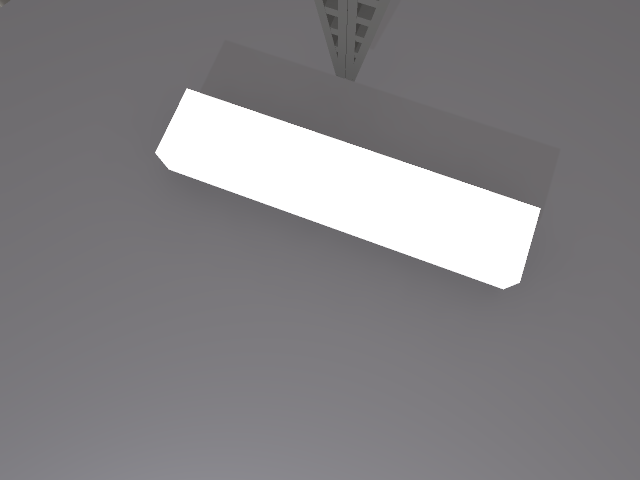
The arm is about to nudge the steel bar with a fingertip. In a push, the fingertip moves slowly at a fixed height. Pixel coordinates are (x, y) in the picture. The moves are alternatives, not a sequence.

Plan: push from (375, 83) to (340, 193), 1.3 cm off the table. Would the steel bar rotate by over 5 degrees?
No.

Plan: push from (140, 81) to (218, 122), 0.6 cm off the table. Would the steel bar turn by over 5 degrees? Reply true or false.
false

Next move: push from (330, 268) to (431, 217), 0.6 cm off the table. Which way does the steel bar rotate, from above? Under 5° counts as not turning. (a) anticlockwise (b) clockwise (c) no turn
a

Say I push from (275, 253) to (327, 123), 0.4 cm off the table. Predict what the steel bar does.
It slides, and turns clockwise by about 30° (seen from above).

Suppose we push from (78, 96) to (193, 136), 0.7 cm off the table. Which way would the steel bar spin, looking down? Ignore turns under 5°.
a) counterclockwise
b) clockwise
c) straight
c

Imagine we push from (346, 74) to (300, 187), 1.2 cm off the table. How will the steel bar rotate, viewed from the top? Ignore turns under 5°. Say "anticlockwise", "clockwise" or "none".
anticlockwise

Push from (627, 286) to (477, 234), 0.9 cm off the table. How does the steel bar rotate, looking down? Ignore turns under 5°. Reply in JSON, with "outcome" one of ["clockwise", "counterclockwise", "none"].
{"outcome": "none"}

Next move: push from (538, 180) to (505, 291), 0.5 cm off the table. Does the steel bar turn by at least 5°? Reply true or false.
true

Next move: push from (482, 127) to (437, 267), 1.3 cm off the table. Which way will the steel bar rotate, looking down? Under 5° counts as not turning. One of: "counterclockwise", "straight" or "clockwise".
clockwise

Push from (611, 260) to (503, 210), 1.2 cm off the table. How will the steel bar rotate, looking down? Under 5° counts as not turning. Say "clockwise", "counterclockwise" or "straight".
straight
